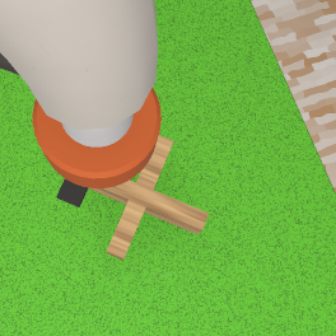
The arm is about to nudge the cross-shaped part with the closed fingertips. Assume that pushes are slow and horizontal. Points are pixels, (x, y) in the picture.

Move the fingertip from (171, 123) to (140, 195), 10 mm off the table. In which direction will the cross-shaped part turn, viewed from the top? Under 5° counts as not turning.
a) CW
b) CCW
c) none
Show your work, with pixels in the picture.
In the picture, it goes mostly down.
The center of mass is at (140, 197).
The push's line passes through the center of mass.
Pushing down, through the center of mass, slides it with almost no turn.
Answer: c
